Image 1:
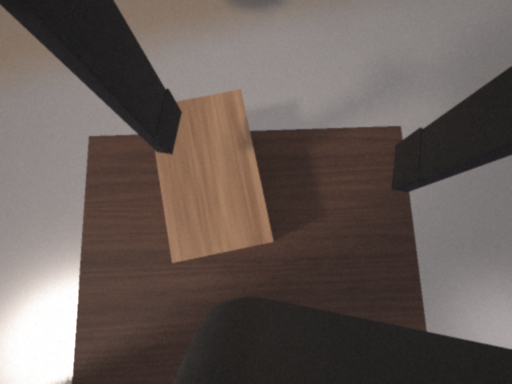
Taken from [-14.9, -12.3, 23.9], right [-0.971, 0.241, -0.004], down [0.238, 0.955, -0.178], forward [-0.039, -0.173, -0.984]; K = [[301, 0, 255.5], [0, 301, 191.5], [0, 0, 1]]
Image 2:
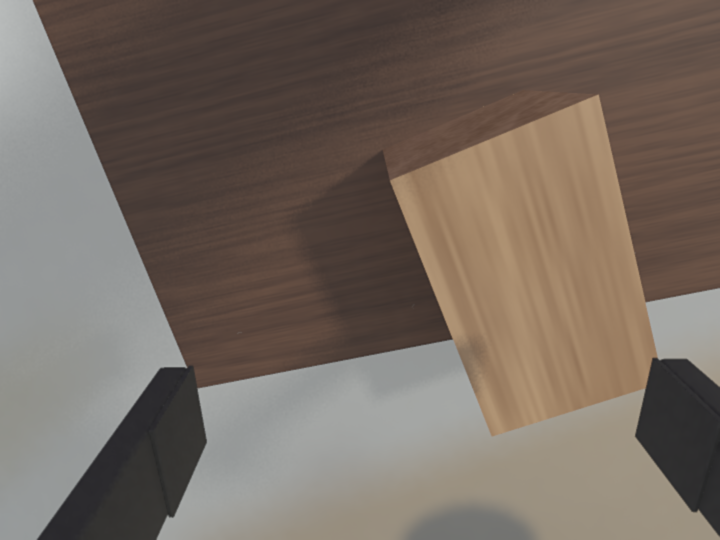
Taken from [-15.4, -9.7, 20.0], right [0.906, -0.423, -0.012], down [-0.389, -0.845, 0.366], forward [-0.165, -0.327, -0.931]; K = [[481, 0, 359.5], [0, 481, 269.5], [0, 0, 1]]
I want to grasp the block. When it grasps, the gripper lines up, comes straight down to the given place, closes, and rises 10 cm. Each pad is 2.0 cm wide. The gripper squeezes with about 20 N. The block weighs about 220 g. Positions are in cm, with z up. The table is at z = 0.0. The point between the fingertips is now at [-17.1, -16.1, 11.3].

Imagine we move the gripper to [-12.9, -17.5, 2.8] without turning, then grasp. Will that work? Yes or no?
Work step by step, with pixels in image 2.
Open fingertips: [387, 254] and [641, 248]
Their height above the table: 2.8 cm
Way in: clear.
The fingers overlap it by 3.7 cm from their tips.
Width at the pads: 6.9 cm
Once gripped, the pads press on it about 20° from head-on.
Weight: about 220 g
Center of mass: [508, 253], 0.1 cm horizontally from the middle of where it's gripped
The pads can hold that.
Answer: Yes

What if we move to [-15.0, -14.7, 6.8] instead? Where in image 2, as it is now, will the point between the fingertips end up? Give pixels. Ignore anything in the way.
[449, 242]

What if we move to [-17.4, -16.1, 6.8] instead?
[393, 312]

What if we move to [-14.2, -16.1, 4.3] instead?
[476, 244]
